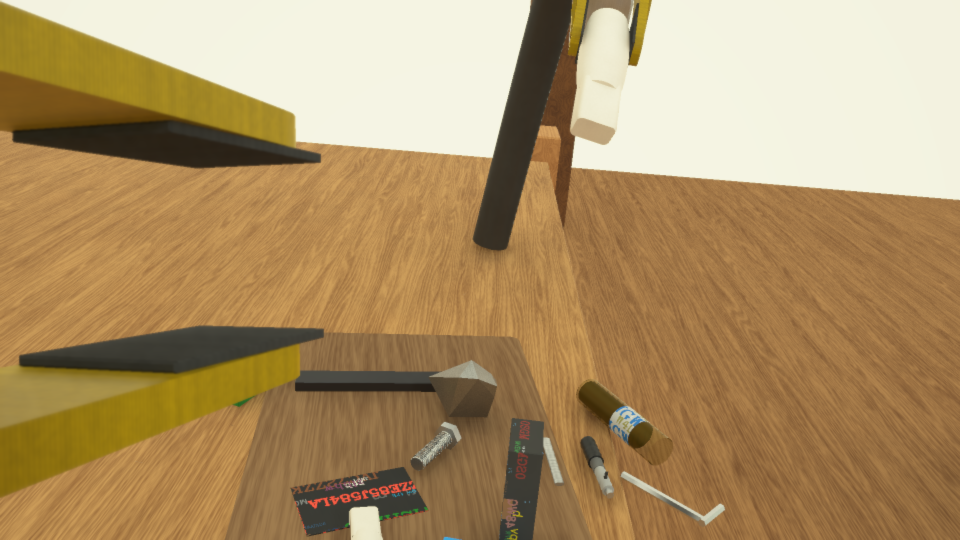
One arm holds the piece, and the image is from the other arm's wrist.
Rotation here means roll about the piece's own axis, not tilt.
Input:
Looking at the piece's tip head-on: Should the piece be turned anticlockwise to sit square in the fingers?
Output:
yes

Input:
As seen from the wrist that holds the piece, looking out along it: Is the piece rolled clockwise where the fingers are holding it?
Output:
no

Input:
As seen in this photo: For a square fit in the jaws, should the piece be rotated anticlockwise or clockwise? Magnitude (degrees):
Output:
anticlockwise, 12°

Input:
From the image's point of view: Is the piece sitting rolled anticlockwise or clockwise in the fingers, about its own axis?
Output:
clockwise
